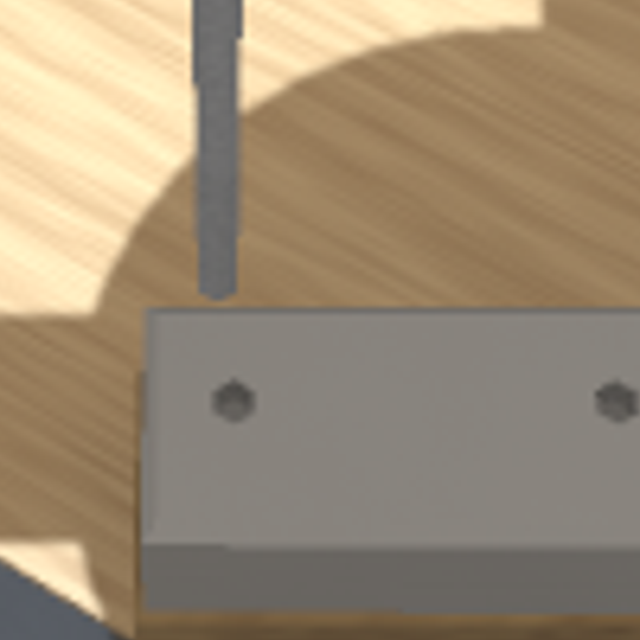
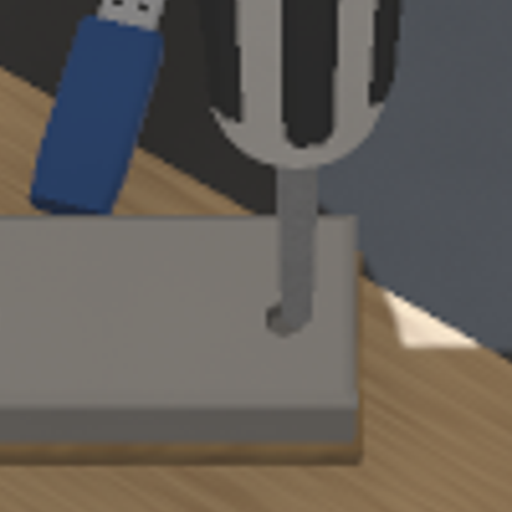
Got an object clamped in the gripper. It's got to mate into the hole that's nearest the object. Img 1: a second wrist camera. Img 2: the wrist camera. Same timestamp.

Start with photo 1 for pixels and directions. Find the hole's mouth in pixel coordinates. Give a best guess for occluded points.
[234, 400]
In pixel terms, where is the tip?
[217, 284]
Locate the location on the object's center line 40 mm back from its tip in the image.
[217, 61]
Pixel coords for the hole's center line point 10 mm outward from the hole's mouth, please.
[234, 355]
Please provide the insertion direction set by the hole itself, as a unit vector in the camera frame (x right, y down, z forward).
[0.00, 0.61, 0.80]
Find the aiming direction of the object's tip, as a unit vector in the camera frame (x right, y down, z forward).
[0.00, 0.61, 0.80]
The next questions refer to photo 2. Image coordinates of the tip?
[297, 313]
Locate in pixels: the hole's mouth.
[283, 318]
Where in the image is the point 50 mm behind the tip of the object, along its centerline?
[297, 154]
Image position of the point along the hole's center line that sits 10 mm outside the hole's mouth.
[282, 293]
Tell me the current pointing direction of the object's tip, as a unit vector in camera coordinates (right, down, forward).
[0.00, 0.40, 0.92]
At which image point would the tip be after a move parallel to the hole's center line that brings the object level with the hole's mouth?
[297, 353]
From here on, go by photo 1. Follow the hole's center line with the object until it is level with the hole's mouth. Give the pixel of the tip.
[217, 358]
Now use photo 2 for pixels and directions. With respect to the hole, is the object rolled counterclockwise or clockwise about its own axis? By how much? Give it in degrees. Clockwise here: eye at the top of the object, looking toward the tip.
Unclear from this view: probably between 27° clockwise and 12° counterclockwise. I'd look again from closer, or from another side.
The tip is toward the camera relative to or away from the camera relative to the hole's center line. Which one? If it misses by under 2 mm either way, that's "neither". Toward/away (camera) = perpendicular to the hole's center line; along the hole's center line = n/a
toward
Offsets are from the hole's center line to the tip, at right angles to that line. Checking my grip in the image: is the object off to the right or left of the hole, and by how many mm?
Right, 1.6 mm
